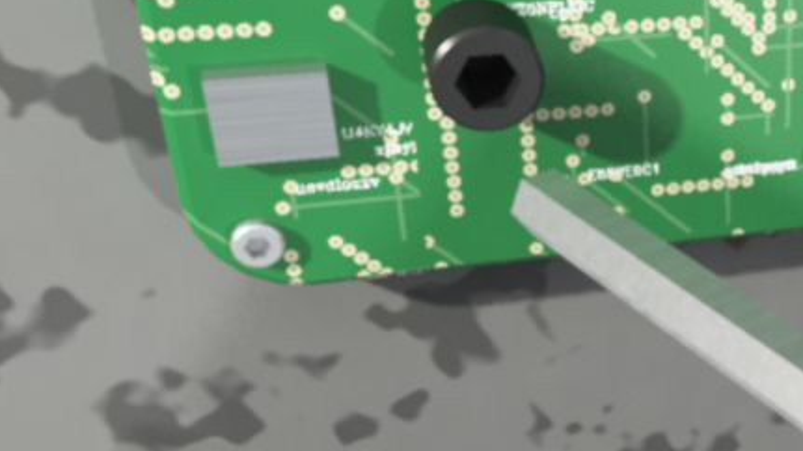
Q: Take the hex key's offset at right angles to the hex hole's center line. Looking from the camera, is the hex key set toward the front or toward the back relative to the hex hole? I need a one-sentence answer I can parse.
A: It is set toward the front.
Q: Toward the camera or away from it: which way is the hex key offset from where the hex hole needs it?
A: Toward
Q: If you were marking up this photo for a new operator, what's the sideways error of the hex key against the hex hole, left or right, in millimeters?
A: Right, 1.1 mm
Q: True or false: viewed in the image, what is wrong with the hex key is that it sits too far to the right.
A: True
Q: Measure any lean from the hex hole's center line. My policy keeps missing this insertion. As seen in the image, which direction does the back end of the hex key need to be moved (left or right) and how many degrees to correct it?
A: Left, 21 degrees
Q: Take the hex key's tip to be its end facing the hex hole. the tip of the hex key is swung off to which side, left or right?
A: left
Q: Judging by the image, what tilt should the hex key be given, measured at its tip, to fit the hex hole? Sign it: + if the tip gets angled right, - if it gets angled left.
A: 21°
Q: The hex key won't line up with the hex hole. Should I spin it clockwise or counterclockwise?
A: Spin it 4° clockwise.
